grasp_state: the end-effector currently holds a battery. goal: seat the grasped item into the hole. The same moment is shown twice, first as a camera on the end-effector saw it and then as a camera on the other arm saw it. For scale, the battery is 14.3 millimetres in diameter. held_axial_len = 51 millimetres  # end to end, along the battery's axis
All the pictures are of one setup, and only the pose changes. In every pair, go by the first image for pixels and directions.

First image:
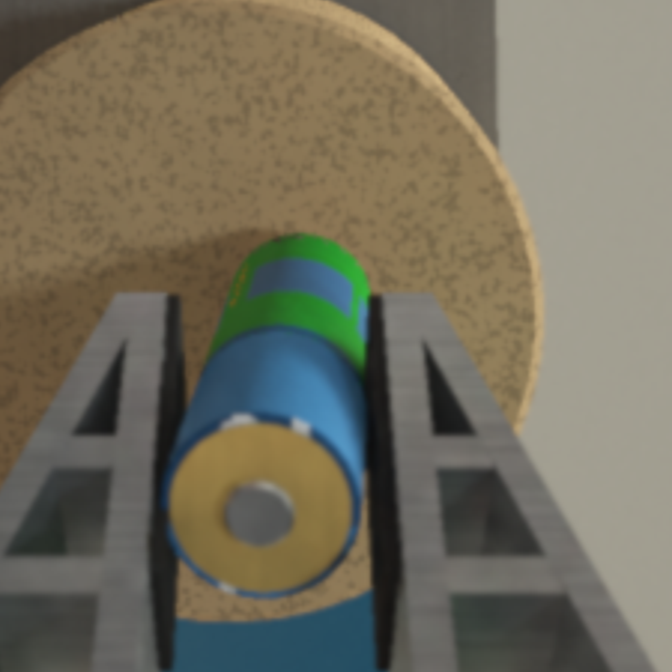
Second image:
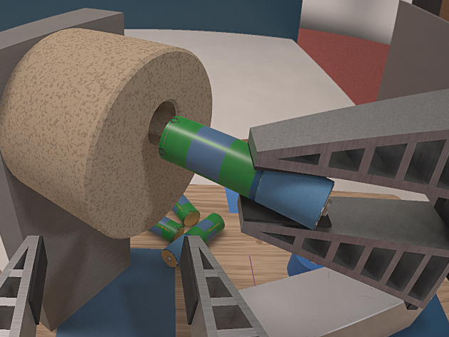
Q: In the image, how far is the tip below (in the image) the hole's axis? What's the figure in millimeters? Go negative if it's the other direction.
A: -5.3
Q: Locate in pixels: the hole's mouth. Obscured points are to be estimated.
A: (304, 336)
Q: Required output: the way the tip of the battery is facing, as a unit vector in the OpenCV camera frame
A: [0.07, -0.24, 0.97]
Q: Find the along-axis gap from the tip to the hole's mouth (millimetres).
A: 6.2 mm

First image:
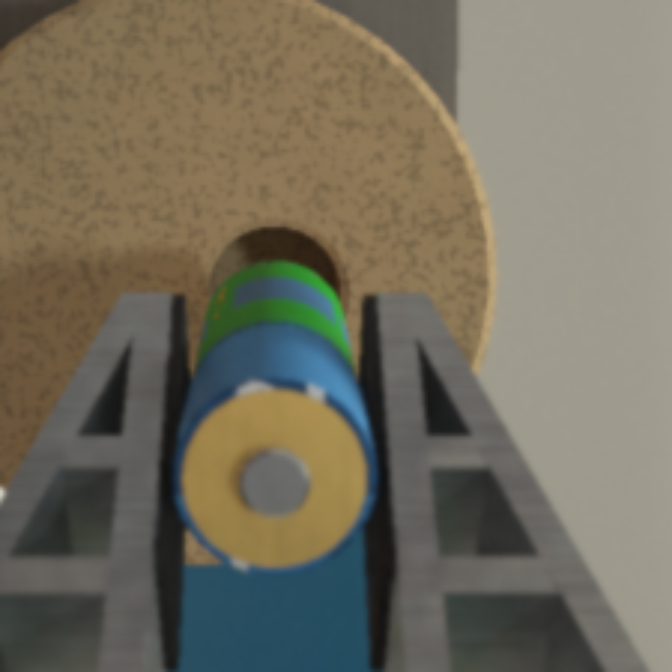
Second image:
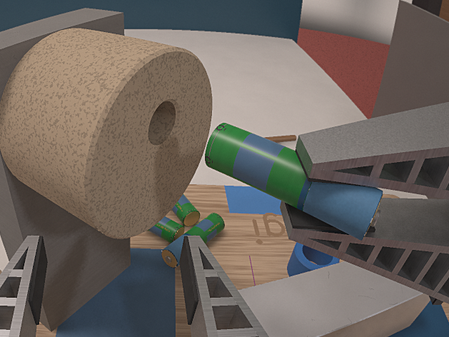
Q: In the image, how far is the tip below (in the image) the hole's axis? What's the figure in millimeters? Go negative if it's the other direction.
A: 0.0
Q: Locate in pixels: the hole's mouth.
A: (274, 293)
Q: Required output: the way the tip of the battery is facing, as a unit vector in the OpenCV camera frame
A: [0.00, -0.14, 0.99]
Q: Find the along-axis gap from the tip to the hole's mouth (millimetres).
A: 19.3 mm

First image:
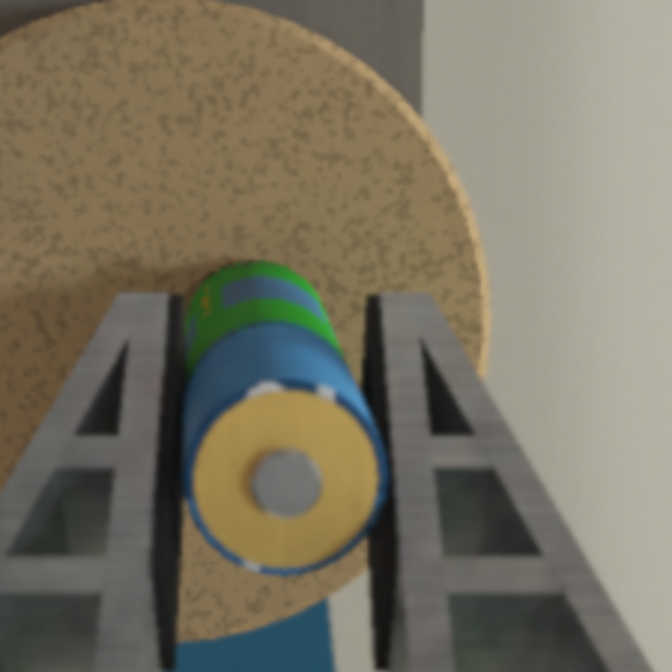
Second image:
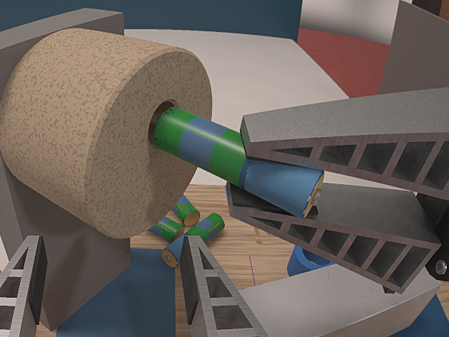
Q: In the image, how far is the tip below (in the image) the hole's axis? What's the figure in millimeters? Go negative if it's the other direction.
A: -2.1
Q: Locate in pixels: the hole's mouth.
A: (250, 344)
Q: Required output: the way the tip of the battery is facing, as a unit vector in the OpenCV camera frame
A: [-0.05, -0.14, 0.99]
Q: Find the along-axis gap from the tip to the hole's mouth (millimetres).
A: 2.3 mm

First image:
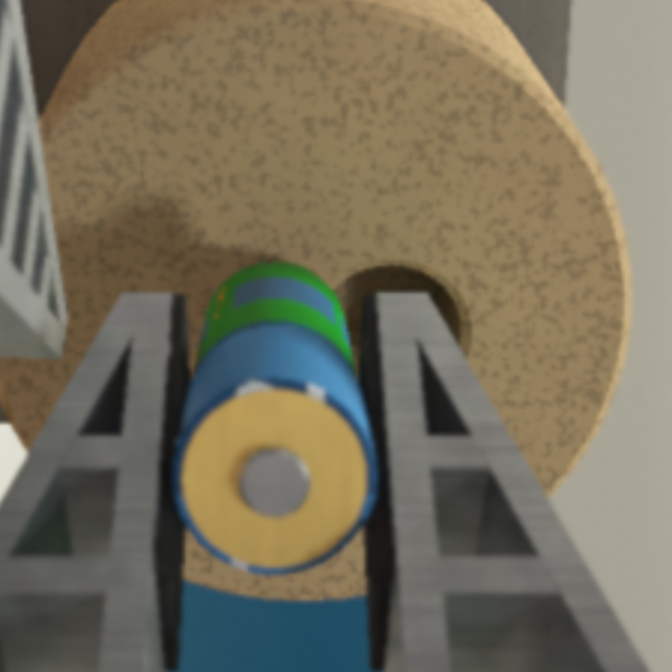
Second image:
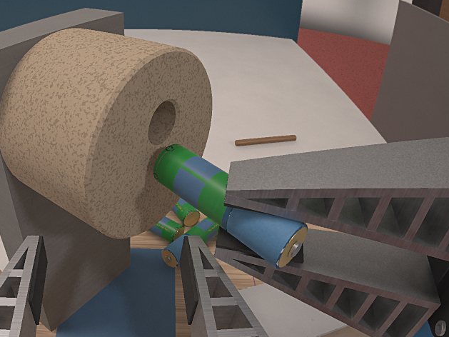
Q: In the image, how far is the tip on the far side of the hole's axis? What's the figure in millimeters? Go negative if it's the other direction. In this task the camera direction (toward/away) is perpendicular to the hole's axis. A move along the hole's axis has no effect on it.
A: -3.7
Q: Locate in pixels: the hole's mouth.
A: (389, 336)
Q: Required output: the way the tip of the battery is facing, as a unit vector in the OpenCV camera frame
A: [0.00, -0.14, 0.99]
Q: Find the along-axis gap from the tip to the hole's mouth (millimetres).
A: 4.0 mm

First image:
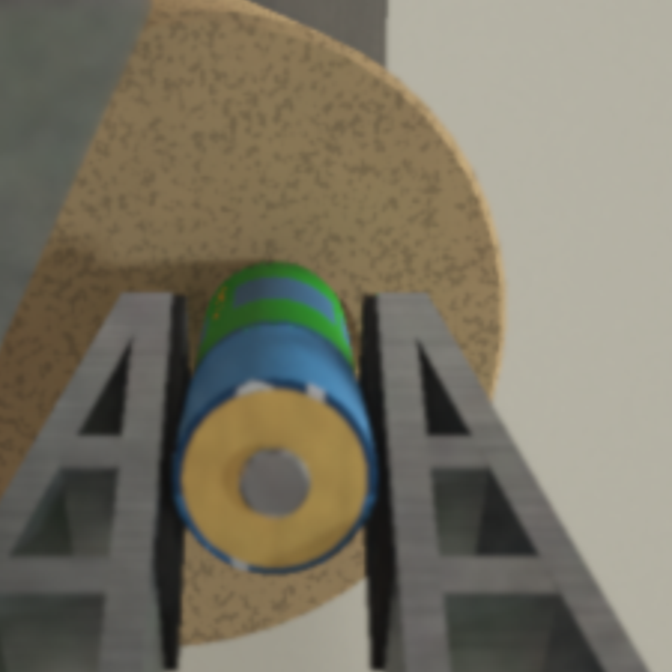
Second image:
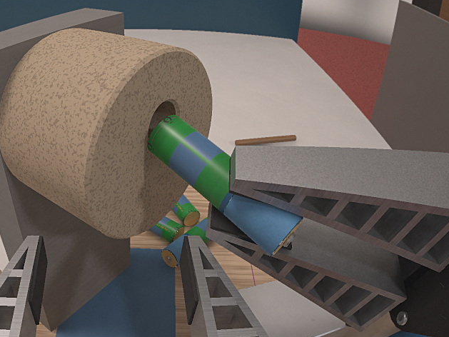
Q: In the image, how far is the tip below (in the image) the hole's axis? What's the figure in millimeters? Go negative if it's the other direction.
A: -3.5
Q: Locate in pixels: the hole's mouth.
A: (279, 355)
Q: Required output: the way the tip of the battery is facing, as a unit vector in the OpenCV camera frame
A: [0.00, -0.14, 0.99]
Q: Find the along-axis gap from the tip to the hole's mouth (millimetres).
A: 1.8 mm

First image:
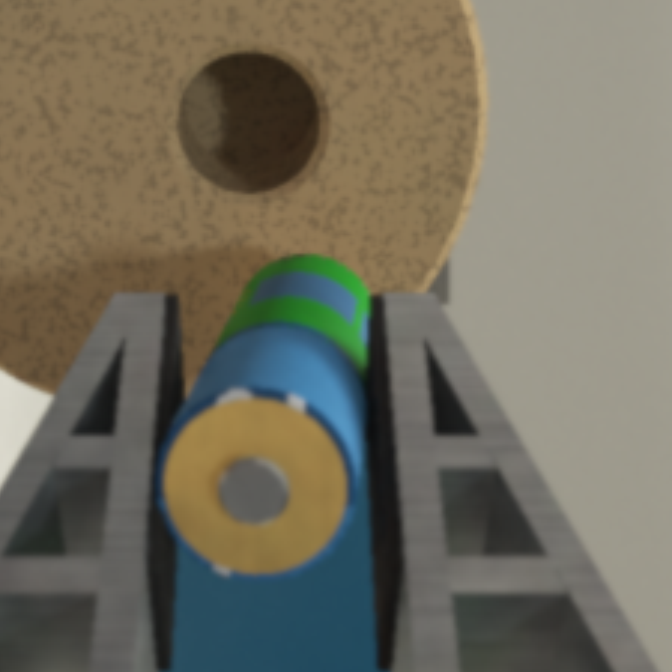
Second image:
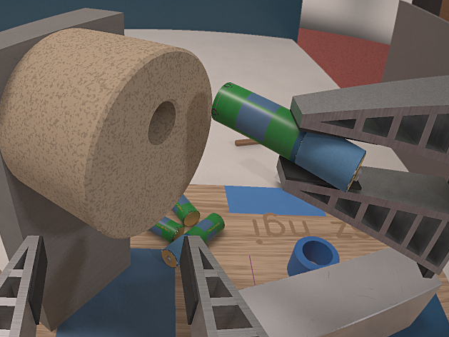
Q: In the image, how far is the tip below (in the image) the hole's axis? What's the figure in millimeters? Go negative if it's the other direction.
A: 18.7
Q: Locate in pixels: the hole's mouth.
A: (248, 124)
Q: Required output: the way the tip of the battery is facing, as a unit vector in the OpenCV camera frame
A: [0.09, -0.17, 0.98]
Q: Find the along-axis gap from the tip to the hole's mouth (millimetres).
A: 10.1 mm
